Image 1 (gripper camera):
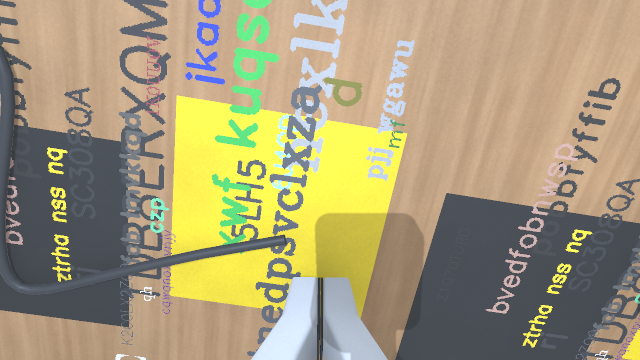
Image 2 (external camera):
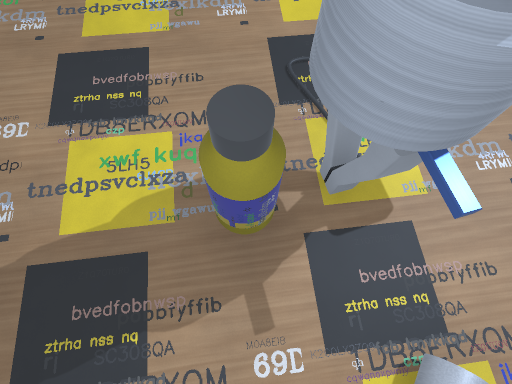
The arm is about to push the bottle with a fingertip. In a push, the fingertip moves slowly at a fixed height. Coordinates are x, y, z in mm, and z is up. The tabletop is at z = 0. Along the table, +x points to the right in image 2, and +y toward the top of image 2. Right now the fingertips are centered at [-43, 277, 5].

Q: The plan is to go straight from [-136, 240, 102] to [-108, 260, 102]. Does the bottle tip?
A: Yes
